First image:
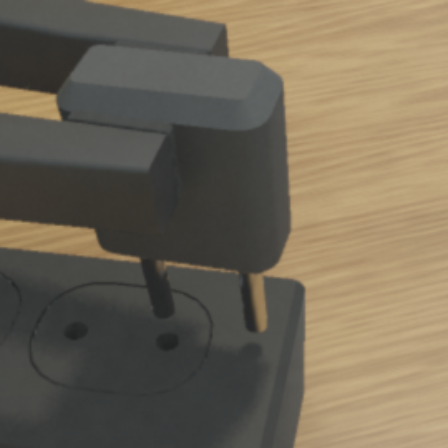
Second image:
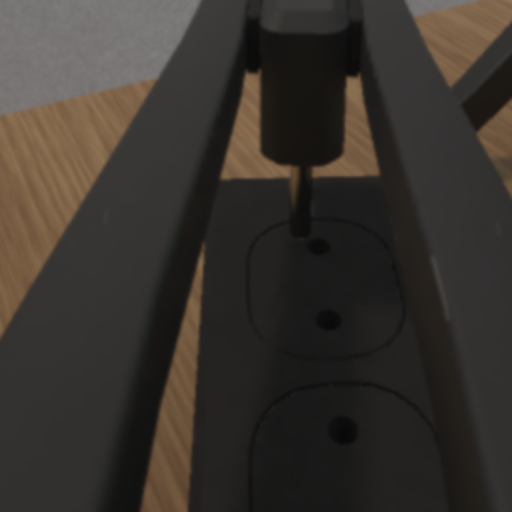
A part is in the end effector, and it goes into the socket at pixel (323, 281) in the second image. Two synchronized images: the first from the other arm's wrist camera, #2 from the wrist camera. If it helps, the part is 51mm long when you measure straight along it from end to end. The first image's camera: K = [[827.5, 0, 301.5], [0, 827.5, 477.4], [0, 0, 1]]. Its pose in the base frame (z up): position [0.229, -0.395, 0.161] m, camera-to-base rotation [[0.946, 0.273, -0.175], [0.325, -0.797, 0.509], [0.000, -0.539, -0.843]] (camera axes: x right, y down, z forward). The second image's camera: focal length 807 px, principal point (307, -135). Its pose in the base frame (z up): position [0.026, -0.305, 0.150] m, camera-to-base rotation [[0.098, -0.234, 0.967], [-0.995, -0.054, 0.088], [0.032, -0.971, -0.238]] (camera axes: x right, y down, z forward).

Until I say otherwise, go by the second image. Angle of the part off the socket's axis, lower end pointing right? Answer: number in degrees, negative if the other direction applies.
1

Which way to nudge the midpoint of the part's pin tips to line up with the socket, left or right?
Right

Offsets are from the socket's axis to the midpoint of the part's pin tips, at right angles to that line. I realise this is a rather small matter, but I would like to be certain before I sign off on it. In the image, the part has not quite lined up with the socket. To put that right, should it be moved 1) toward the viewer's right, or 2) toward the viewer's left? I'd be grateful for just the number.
1

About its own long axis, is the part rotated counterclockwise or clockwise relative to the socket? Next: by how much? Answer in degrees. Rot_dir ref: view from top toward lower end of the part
Clockwise, 5 deg

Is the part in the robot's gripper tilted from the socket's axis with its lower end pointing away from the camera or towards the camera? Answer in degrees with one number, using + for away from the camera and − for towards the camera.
2

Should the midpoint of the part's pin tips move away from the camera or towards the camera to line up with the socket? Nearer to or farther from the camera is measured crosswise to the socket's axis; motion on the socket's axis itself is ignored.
Towards

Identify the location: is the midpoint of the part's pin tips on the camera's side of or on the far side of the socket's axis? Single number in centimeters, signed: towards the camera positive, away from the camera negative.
-1.76
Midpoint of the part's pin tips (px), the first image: (210, 319)
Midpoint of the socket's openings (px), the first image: (121, 336)
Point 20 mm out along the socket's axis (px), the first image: (101, 260)
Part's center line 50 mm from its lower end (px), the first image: (167, 76)
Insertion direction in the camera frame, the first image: [0.00, 0.54, 0.84]
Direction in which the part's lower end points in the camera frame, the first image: [0.03, 0.56, 0.83]
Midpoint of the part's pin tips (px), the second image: (300, 200)
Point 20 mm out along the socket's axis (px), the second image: (327, 189)
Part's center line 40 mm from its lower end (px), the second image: (303, 29)
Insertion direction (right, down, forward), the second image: [-0.03, 0.97, 0.24]
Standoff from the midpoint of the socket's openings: 0.44 cm
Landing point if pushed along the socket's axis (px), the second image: (300, 219)
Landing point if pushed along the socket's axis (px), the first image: (212, 334)
